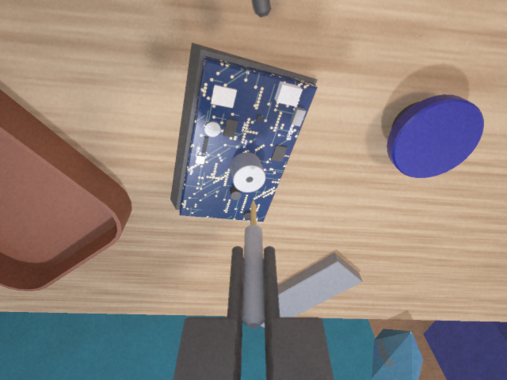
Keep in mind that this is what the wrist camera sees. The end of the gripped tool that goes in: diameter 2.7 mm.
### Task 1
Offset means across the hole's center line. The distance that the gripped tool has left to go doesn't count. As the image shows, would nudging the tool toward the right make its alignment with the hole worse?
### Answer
No
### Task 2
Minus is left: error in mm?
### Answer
-1.0 mm
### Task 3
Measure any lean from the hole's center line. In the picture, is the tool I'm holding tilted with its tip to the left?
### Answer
No
